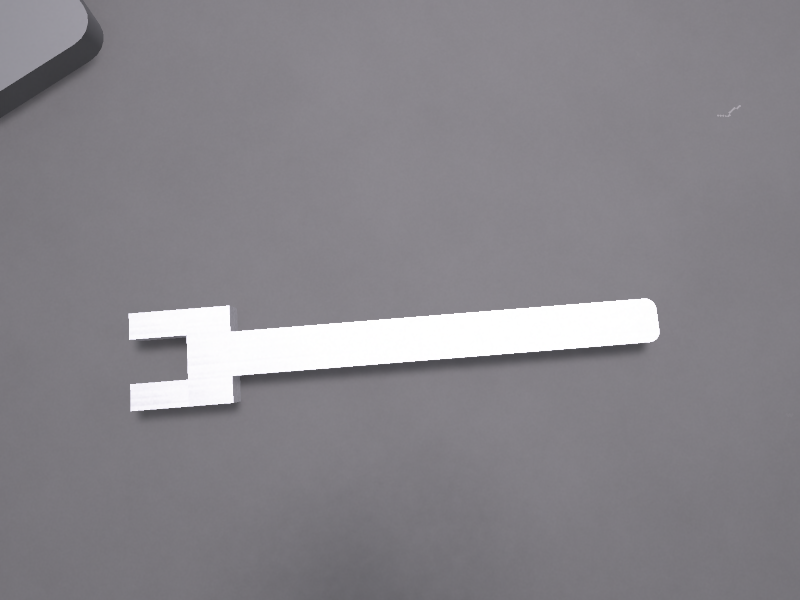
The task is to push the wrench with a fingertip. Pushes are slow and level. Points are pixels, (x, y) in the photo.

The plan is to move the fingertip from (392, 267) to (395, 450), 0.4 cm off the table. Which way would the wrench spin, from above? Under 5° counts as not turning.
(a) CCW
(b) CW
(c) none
b
